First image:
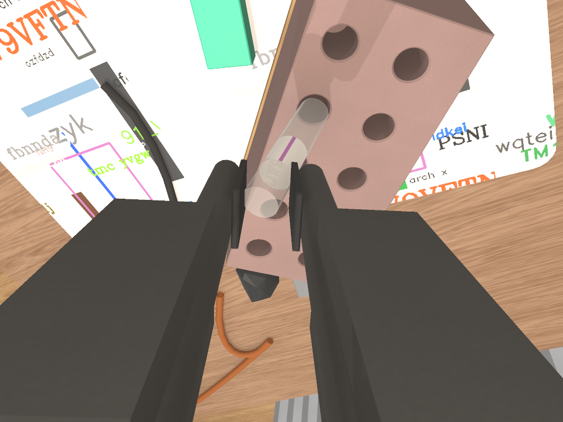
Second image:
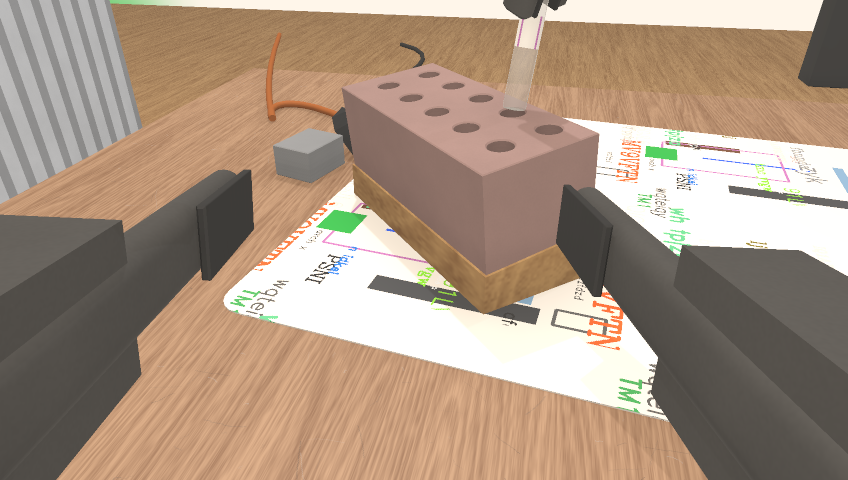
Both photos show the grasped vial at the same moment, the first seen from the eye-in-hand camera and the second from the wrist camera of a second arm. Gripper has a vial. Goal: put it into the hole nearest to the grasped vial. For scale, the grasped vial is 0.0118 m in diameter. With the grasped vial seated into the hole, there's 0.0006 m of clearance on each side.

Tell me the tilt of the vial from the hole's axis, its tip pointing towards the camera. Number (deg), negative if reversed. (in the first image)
-4
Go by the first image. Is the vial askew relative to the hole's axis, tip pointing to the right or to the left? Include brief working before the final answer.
Tip at (314, 110)
50 mm back along its center line: (270, 184)
If it were straight, that would be at (321, 192)
The difference has a component of 50.1 px to the left
At about 3.18 px/mm, that's 50.1 / 3.18 = 15.8 mm
Its tail end leans asin(15.8 / 50) = 18° that way, so its tip points to the right
Answer: right
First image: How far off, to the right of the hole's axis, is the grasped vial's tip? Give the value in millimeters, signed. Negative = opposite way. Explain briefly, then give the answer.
Tip at (314, 110), hole at (314, 110)
Gap along the axis ≈ 1.9 mm
Pushed straight in, it lands at (314, 108)
Its miss has a component of 0.3 px to the right
Scale that way ≈ 2.53 px/mm
Offset = 0.3 / 2.53 = 0.1 mm
Answer: 0.1
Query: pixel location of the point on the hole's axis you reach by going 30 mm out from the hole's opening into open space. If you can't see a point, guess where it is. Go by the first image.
(317, 154)
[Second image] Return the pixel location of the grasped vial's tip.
(513, 108)
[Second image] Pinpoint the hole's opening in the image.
(512, 112)
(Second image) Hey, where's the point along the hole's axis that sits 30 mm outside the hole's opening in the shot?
(512, 52)
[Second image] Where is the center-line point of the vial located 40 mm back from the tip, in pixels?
(530, 25)
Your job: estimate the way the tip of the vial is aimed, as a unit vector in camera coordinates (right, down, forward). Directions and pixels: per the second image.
[-0.15, 0.92, 0.35]
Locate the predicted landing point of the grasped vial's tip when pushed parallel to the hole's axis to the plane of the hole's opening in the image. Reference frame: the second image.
(513, 112)
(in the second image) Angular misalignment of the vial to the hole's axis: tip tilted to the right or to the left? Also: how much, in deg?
left, 12 degrees
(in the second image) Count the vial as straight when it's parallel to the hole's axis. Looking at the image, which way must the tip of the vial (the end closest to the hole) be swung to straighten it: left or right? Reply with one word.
right
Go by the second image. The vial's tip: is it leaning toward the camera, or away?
toward
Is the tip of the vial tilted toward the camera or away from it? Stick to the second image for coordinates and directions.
toward
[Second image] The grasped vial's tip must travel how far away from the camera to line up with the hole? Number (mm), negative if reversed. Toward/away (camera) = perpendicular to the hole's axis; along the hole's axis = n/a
0.5
